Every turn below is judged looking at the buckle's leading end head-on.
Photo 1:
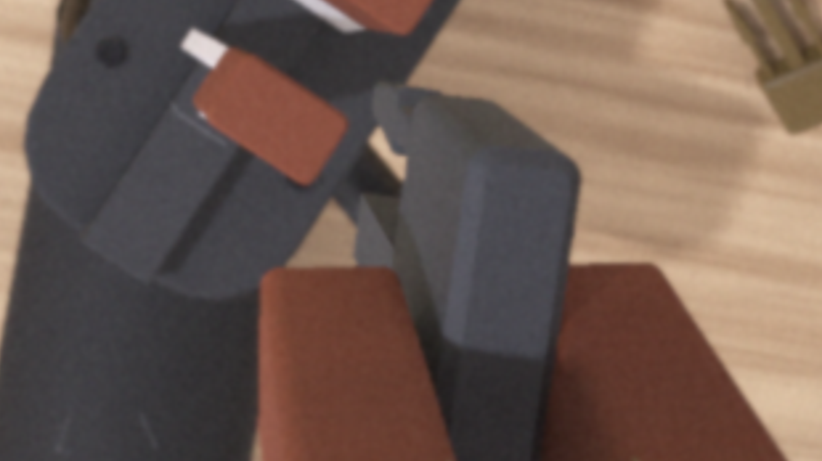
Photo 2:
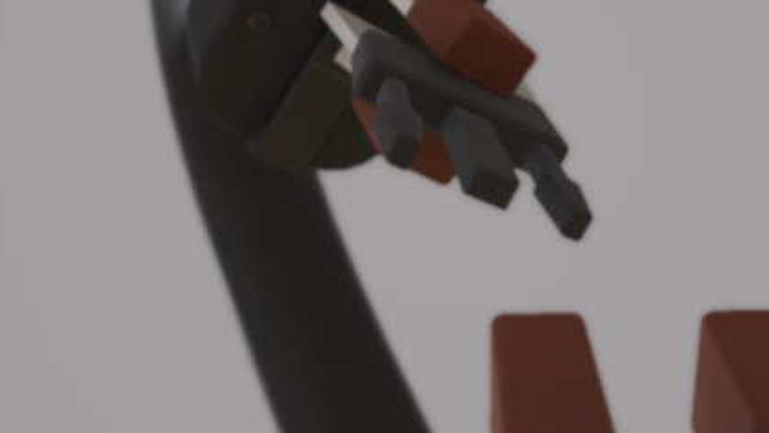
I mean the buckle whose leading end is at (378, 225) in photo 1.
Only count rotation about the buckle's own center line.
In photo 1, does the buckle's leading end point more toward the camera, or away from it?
Away
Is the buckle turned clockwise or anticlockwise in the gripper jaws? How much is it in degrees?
7° anticlockwise
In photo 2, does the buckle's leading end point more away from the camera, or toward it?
Toward
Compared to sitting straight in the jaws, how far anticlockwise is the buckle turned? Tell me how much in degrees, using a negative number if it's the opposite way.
7
